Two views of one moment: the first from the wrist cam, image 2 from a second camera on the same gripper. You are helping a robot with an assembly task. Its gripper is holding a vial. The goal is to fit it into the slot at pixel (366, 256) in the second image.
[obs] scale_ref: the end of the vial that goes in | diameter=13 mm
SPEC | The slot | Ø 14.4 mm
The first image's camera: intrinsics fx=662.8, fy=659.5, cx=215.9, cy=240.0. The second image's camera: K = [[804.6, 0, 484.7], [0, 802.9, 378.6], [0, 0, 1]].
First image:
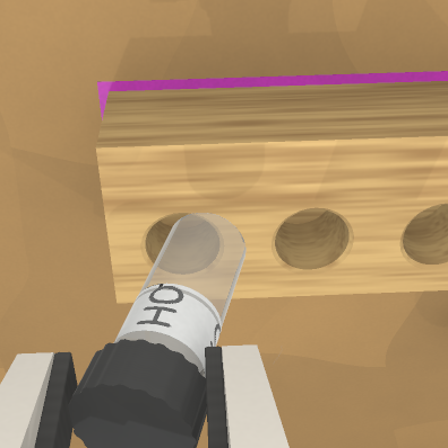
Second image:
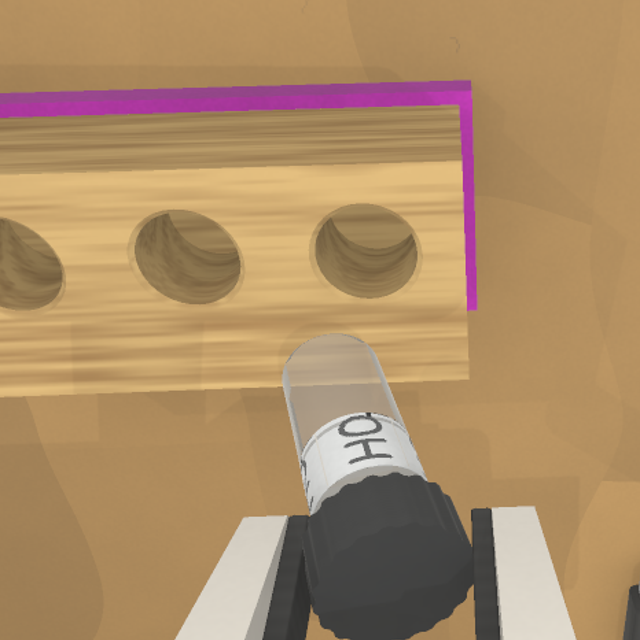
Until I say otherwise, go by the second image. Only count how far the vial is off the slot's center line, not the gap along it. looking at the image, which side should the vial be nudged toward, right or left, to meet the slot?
right
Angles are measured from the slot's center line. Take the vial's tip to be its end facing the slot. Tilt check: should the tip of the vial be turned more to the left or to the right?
right
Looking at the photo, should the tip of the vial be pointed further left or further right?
It should be pointed further right.
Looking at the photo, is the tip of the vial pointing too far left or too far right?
It's pointing too far left.
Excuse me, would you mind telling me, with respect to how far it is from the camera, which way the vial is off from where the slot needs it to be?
Too far from the camera
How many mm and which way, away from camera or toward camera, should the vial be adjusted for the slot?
11.3 mm toward the camera.
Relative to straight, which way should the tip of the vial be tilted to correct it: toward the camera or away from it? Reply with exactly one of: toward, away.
toward
